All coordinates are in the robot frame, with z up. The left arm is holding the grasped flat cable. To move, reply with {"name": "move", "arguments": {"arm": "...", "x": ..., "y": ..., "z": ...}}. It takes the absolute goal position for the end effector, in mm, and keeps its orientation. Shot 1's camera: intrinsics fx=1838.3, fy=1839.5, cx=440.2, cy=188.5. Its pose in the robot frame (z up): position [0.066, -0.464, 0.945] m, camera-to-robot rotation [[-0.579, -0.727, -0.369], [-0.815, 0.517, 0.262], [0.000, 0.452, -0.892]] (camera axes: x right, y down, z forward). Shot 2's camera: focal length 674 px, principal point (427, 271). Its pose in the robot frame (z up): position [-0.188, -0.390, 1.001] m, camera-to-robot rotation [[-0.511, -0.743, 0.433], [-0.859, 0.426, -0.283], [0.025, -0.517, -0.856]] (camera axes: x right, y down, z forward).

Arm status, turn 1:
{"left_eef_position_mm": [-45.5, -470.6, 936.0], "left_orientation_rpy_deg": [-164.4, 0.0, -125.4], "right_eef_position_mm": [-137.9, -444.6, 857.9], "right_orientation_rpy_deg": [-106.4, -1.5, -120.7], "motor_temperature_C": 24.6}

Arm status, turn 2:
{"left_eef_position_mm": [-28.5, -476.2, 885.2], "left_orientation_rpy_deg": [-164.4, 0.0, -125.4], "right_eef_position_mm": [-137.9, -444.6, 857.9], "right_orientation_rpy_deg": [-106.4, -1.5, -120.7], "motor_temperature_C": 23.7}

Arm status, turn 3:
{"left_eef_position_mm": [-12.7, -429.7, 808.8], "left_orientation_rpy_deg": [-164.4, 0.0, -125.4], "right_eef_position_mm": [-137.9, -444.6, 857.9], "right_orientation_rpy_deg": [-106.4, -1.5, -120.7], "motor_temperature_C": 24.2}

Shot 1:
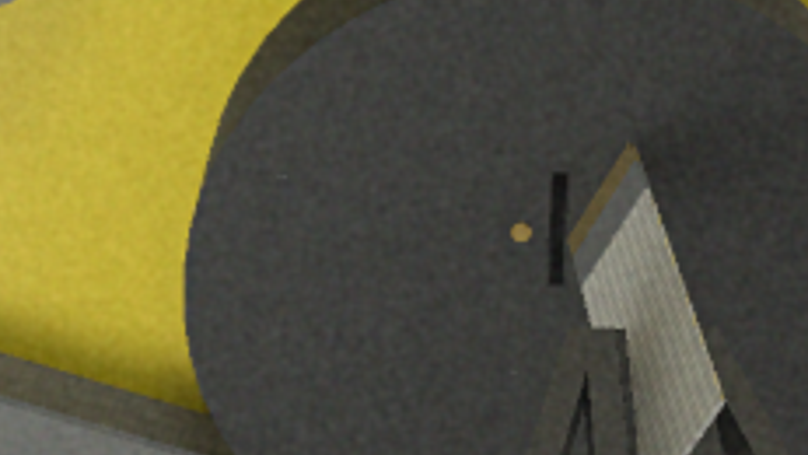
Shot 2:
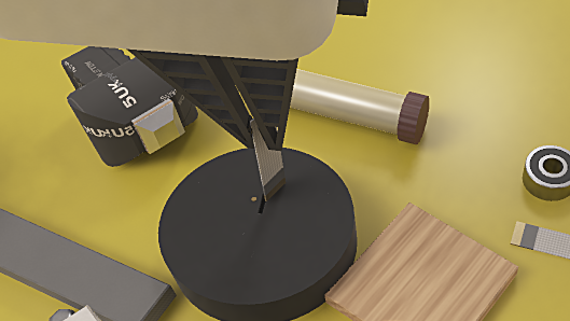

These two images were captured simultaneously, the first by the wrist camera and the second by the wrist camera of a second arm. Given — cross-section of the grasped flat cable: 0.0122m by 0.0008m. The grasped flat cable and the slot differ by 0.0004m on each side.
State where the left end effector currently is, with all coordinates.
[-12.7, -429.7, 808.8]

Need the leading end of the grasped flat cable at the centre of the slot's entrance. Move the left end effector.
{"name": "move", "arguments": {"arm": "left", "x": -14.1, "y": -423.7, "z": 808.5}}

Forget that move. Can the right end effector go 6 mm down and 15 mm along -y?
{"name": "move", "arguments": {"arm": "right", "x": -137.9, "y": -459.6, "z": 851.9}}
